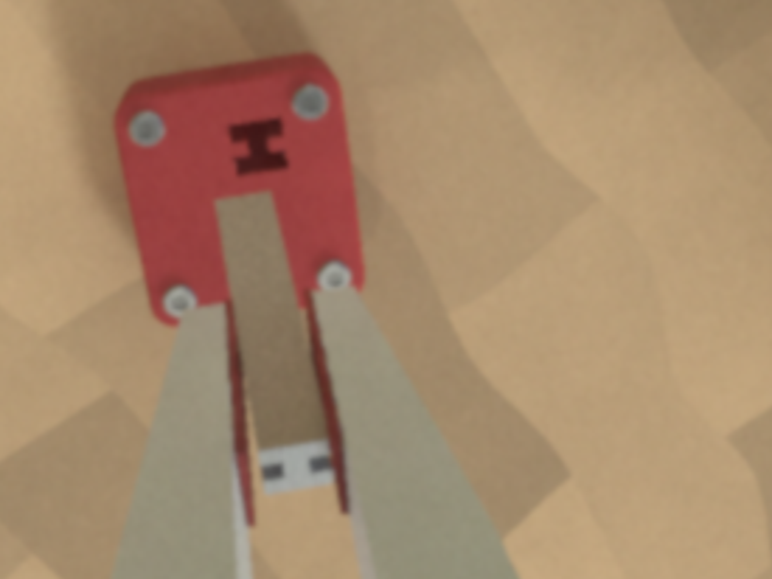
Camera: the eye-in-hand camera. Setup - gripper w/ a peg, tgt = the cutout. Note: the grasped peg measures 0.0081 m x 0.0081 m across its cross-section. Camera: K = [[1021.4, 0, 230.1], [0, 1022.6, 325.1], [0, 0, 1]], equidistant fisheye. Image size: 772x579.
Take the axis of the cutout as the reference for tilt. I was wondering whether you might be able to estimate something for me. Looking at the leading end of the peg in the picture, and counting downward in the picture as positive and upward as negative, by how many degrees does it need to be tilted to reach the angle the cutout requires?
+20°

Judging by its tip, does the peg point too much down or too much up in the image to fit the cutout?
up

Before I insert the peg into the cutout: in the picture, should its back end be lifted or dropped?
Lifted

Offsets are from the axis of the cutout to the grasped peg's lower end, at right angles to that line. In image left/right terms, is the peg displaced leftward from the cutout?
Yes

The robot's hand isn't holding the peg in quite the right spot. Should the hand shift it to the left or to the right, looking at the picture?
It should shift it to the right.

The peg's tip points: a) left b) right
a

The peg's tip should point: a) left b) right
b

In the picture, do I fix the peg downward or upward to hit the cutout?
Fix it upward in the picture.

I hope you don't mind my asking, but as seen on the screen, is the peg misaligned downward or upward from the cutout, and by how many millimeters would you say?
Downward, 6.4 mm
